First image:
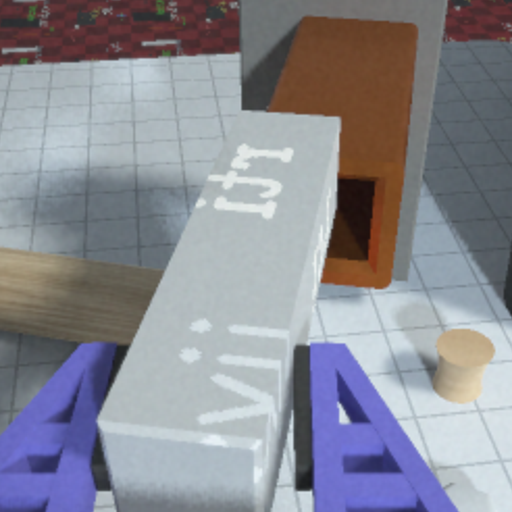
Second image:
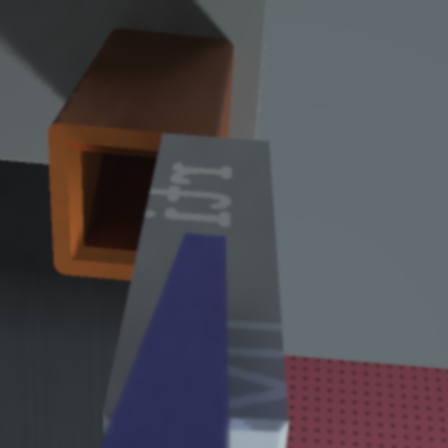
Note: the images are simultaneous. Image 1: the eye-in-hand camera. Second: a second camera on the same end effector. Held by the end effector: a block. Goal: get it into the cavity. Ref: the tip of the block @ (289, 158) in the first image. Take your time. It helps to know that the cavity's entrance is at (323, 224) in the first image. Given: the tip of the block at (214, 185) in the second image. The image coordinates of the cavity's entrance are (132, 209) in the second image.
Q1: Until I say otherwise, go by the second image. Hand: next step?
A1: Tilt the block's tail end 2° to the left, pivoting on its tip. Move the block 0.013 m to the left and 0.009 m away from the viewer. Then push it straight in.
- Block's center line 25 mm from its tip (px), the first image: (266, 230)
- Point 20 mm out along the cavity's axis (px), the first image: (309, 285)
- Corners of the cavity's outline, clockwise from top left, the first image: (276, 177), (374, 186), (366, 267), (276, 258)
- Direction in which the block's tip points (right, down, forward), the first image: [0.15, -0.67, 0.73]
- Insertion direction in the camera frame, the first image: [0.15, -0.69, 0.70]
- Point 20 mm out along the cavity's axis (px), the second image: (115, 259)
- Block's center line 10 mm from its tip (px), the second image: (212, 208)
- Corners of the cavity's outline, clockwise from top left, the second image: (78, 154), (186, 164), (182, 260), (81, 251)
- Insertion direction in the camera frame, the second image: [0.00, -0.57, 0.82]
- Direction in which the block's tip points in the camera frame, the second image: [-0.03, -0.57, 0.82]
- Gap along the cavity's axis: 0.002 m
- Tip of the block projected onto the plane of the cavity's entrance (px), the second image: (214, 182)
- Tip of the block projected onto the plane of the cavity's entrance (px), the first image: (291, 154)
